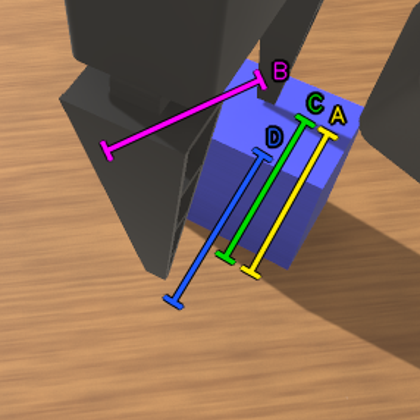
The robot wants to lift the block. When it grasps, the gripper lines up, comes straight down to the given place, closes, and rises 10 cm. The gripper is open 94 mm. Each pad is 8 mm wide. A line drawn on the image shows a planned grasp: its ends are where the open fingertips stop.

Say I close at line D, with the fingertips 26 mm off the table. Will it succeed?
No
